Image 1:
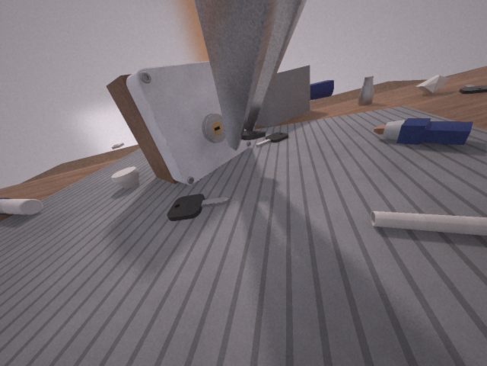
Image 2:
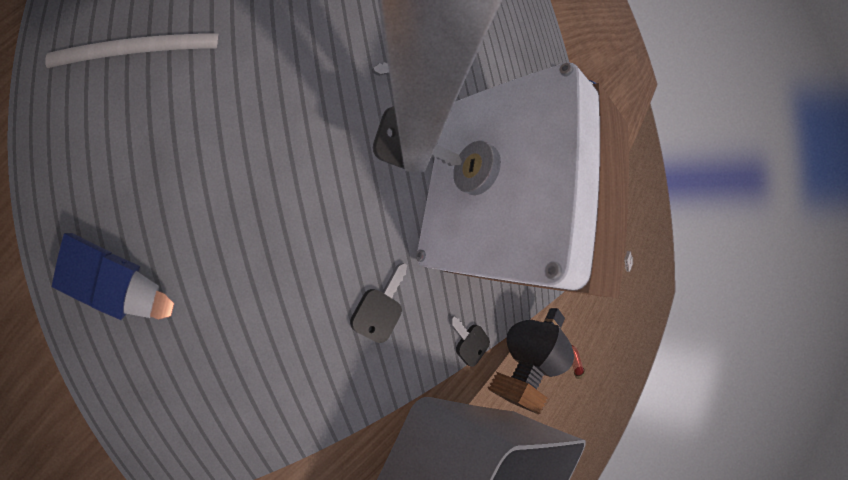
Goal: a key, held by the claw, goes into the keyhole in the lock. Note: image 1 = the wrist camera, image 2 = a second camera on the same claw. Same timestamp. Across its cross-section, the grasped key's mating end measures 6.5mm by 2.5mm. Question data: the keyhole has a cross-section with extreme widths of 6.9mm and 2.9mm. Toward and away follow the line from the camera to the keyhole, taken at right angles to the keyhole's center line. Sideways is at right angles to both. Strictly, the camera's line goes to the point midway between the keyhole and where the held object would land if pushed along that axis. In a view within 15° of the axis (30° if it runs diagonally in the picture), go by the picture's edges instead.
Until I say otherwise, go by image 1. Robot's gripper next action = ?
Tilt the key's rear end 2 degrees toward the top of the picture, pivoting on its tip. Turn it 11 degrees counterclockwise, as seen from its rear end. Shift the key 4 mm toward the top of the picture and 1 mm to the near side. Then guide it straight in.
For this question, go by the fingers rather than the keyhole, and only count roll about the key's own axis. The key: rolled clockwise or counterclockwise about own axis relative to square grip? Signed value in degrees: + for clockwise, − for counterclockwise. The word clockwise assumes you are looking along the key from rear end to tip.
+31
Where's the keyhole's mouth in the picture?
(217, 128)
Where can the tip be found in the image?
(221, 133)
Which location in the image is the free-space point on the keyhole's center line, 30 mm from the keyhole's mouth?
(241, 128)
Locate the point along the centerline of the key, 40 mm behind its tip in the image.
(256, 135)
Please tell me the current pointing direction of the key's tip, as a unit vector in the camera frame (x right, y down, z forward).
[-0.76, -0.23, 0.61]
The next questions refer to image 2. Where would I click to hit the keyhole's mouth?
(471, 165)
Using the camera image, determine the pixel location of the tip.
(459, 163)
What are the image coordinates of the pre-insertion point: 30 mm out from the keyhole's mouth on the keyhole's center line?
(422, 141)
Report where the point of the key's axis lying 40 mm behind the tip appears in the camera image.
(387, 131)
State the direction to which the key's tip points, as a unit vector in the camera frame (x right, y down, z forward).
[0.80, 0.21, 0.56]
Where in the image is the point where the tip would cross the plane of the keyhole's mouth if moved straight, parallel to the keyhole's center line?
(465, 166)
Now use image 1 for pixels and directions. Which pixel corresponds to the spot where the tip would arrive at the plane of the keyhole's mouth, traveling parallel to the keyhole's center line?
(218, 133)
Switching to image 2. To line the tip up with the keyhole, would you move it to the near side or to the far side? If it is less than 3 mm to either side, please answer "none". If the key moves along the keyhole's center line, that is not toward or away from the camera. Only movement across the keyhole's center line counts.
Near side
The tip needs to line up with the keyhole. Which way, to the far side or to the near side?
Near side
